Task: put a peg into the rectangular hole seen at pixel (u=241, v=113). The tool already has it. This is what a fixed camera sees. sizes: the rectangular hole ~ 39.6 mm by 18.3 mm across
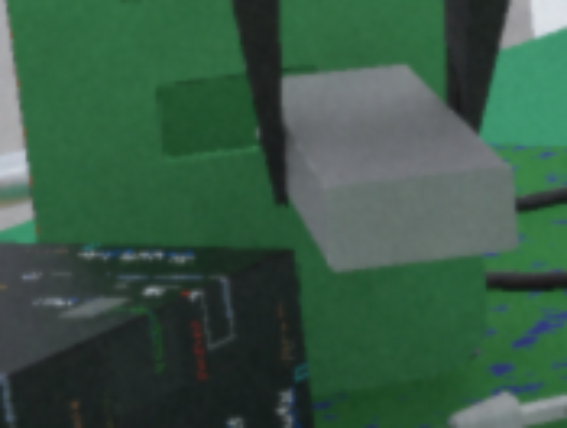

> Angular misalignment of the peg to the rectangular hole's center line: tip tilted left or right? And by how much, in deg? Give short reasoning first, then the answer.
Tip at [333, 106]
50 mm back along its center line: [365, 146]
If it were straight, that would be at [361, 138]
The difference has a component of 4.3 px right
At about 4.26 px/mm, that's 4.3 / 4.26 = 1.0 mm
Its back end leans asin(1.0 / 50) = 1° that way, so its tip points left
So: left, 1 degree

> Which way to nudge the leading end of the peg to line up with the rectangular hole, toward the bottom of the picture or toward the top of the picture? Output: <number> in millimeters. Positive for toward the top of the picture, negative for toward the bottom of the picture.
-1.7

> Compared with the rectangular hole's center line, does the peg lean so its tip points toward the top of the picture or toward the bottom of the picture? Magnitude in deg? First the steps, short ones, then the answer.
Tip at [333, 106]
50 mm back along its center line: [365, 146]
If it were straight, that would be at [361, 138]
The difference has a component of 8.5 px toward the bottom of the picture
At about 4.23 px/mm, that's 8.5 / 4.23 = 2.0 mm
Its back end leans asin(2.0 / 50) = 2° that way, so its tip points toward the top of the picture
So: up, 2 degrees

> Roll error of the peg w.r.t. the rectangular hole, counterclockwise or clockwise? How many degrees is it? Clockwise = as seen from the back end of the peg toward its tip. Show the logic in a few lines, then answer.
Across its tip, its midline runs from [256, 115] to [410, 98]
Matched to the rectangular hole, that would run from [256, 117] to [410, 96]
So it's rolled about 2° clockwise
So: clockwise, 2 degrees

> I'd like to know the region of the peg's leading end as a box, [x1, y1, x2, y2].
[253, 64, 412, 150]

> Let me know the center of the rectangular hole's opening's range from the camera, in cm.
63.8 cm

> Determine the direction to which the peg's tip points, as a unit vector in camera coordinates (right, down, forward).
[-0.24, -0.16, 0.96]

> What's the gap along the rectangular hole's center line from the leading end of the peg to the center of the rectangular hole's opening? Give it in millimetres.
Unclear from nearly end-on: about 0 to 45 mm. A side view would help.

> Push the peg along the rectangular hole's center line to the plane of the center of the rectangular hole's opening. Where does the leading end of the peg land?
[331, 103]
